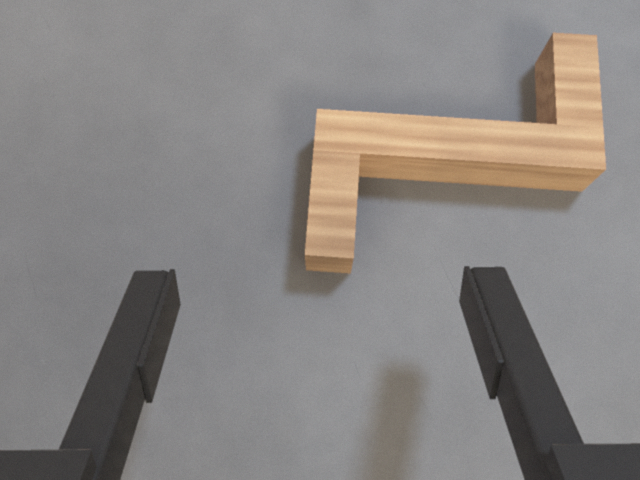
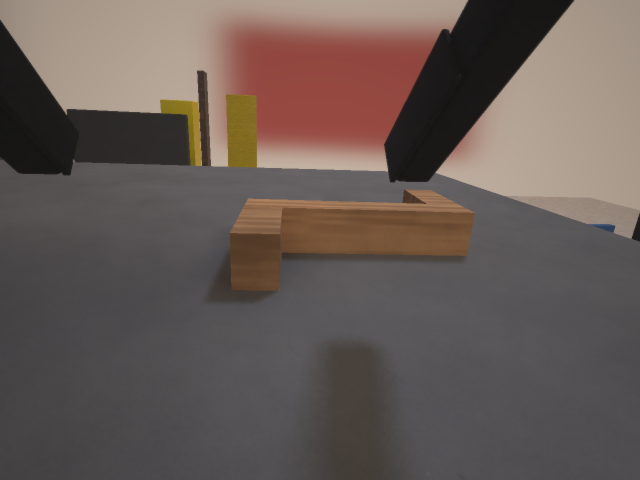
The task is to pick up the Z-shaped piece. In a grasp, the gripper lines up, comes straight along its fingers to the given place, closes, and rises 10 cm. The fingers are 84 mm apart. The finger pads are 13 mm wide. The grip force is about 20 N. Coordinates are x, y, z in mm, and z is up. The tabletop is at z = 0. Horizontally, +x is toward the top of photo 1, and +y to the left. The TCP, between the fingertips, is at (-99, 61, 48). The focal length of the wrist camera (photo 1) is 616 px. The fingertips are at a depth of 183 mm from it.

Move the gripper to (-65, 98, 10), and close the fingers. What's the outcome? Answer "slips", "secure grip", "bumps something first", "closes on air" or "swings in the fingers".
bumps something first
